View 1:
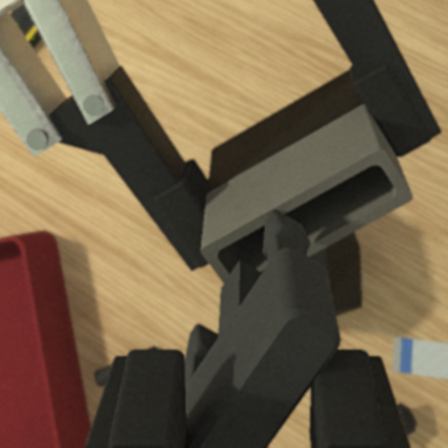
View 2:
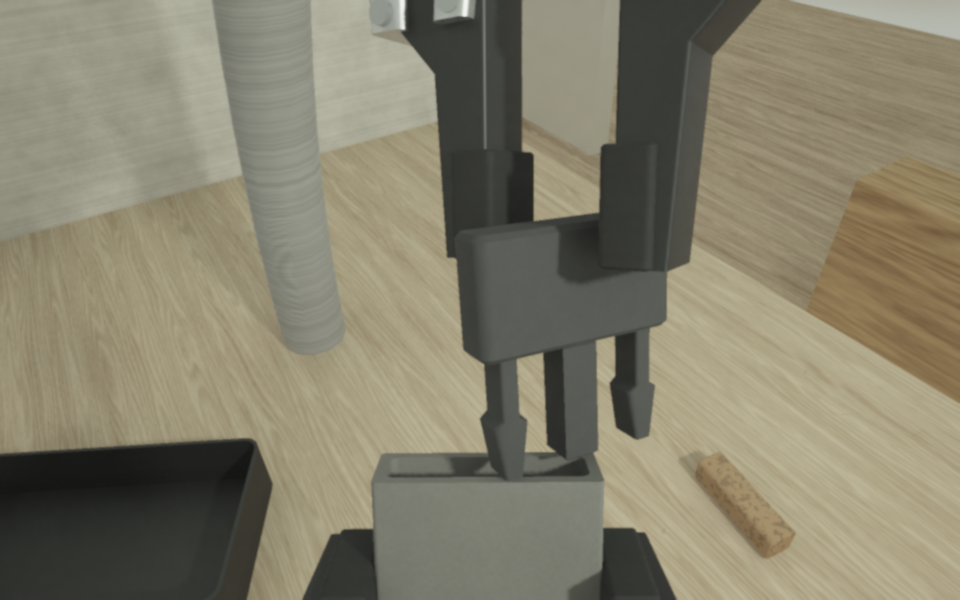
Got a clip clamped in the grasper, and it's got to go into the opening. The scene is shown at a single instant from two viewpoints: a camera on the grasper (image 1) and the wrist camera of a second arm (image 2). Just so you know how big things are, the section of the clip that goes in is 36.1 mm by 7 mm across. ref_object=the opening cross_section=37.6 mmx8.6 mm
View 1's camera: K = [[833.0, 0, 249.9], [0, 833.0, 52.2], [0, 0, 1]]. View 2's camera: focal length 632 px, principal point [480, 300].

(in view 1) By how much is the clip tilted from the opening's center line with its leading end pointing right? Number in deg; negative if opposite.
-1
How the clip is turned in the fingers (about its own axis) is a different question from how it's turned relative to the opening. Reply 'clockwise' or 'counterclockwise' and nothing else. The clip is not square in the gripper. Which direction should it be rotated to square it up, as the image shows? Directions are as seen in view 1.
counterclockwise
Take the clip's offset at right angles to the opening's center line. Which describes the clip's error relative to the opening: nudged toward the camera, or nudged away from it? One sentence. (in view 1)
It's nudged away from the camera.
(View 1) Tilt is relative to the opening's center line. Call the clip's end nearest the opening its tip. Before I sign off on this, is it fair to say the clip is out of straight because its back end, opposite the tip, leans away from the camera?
No
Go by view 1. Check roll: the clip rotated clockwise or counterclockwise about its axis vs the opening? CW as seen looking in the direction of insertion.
counterclockwise
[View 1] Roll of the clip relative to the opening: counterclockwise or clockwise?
counterclockwise
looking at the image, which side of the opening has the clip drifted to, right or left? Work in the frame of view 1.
left
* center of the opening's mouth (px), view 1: [305, 224]
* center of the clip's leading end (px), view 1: [245, 281]
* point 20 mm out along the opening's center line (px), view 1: [313, 282]
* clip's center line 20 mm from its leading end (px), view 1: [245, 336]
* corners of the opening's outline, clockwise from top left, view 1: [214, 253], [378, 161], [399, 195], [236, 284]
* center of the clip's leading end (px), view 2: [572, 450]
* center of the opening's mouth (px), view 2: [487, 466]
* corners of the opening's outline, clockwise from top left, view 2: [391, 457], [583, 456], [591, 476], [384, 477]
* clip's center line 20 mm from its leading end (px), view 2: [569, 352]
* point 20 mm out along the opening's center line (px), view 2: [486, 364]
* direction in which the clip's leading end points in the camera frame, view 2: [0.06, 0.97, 0.25]
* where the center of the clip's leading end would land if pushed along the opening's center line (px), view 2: [572, 457]
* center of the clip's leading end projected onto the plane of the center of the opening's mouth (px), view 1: [245, 277]
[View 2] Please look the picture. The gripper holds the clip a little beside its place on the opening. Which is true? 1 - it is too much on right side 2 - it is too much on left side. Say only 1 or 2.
1
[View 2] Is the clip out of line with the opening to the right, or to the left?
right
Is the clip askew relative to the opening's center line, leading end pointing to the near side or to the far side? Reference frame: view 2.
far side
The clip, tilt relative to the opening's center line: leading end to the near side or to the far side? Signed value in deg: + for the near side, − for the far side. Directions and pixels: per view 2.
-5
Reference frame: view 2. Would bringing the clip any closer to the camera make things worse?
No
